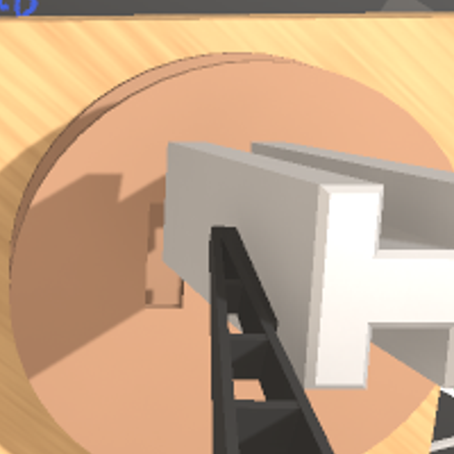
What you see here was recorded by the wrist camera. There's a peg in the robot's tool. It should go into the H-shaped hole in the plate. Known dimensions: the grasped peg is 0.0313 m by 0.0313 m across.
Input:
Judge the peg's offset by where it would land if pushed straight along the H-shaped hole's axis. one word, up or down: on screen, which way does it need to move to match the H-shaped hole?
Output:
down
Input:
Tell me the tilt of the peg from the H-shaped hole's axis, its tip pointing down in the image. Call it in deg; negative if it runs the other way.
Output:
8
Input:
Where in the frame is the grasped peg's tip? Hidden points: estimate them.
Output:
[223, 201]
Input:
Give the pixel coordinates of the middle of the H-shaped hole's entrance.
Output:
[203, 256]
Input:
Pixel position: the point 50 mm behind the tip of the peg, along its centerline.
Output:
[297, 235]
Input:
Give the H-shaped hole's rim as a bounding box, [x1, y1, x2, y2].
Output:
[145, 202, 263, 308]
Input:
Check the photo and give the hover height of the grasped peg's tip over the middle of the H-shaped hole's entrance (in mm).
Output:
21.3 mm
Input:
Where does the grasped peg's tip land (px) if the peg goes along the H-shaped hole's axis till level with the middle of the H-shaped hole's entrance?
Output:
[204, 181]
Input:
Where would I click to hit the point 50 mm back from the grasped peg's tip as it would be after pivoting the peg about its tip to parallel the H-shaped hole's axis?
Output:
[283, 267]
